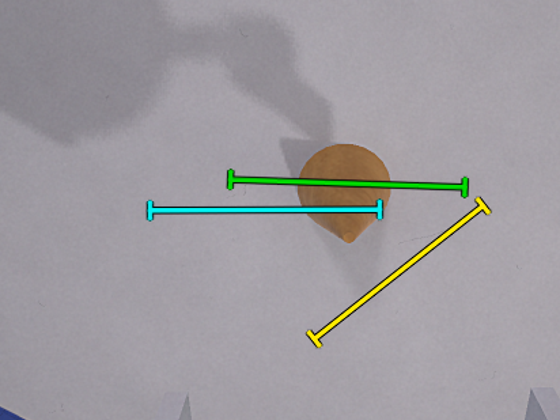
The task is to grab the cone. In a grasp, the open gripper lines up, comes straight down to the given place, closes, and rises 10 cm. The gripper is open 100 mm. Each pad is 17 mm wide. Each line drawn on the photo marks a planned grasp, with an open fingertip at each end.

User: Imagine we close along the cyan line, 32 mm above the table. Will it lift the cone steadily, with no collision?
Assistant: Yes
